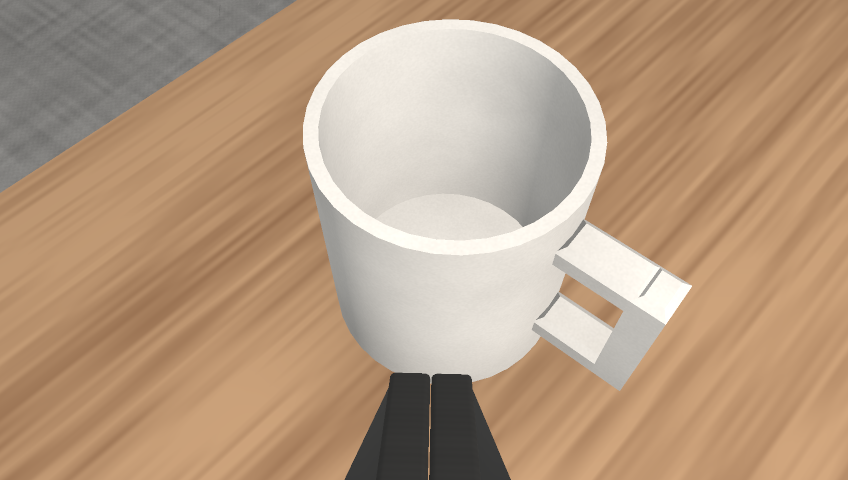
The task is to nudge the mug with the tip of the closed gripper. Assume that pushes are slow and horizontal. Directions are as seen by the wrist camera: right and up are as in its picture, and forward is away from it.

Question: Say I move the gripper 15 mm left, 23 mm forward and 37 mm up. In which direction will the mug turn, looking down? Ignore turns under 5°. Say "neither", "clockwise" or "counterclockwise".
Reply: clockwise

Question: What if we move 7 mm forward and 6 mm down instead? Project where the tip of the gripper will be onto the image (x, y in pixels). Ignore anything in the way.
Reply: [430, 421]

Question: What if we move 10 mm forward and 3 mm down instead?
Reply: [429, 403]
